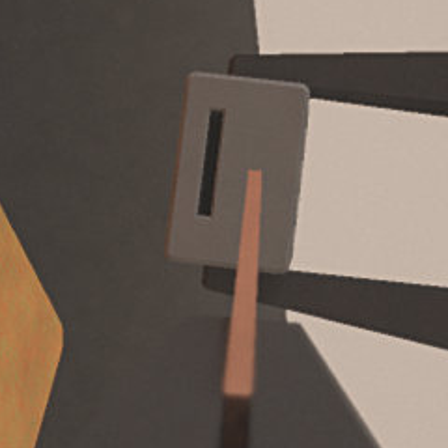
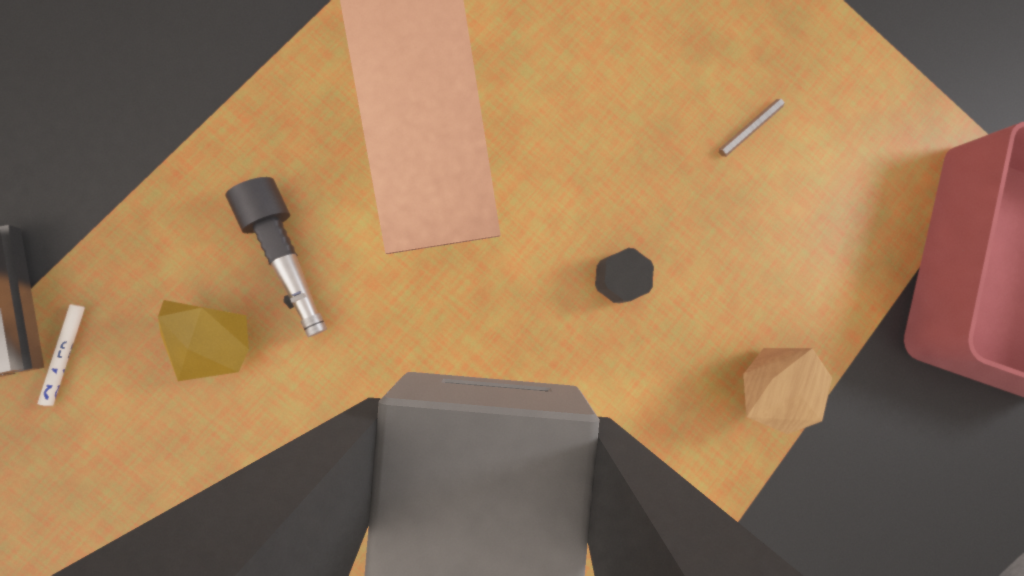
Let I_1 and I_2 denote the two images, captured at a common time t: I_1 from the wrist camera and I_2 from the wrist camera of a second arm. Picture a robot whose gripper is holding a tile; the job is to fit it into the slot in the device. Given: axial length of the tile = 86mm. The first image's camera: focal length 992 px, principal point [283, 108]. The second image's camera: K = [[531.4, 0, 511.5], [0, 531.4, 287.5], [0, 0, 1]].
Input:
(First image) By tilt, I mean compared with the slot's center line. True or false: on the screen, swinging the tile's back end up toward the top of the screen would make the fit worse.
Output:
False
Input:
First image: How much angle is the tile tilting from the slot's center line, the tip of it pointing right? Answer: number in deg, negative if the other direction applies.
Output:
-1.8
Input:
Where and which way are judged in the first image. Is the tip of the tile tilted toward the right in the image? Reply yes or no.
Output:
no
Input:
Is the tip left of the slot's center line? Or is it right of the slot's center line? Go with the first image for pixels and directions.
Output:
Right
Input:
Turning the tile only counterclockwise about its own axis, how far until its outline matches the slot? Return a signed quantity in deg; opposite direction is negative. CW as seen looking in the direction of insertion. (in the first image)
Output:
-2.0
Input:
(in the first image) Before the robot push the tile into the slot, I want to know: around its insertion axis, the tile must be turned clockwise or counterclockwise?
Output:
Clockwise
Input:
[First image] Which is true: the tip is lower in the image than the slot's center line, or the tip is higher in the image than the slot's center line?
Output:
Lower
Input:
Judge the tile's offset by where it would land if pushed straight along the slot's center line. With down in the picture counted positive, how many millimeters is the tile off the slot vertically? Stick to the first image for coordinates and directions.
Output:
12.6 mm
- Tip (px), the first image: [250, 229]
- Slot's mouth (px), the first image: [210, 162]
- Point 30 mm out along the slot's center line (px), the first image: [192, 151]
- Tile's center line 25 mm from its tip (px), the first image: [247, 275]
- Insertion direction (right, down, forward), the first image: [0.02, 0.12, 0.99]
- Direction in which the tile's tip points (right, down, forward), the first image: [-0.01, -0.13, 0.99]
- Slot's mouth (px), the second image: [497, 385]
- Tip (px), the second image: [443, 245]
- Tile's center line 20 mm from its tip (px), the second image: [424, 128]
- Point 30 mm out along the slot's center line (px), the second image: [510, 231]
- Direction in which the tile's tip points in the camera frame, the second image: [0.15, 0.98, 0.09]
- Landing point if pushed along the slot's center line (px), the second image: [431, 392]
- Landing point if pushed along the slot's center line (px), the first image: [257, 229]
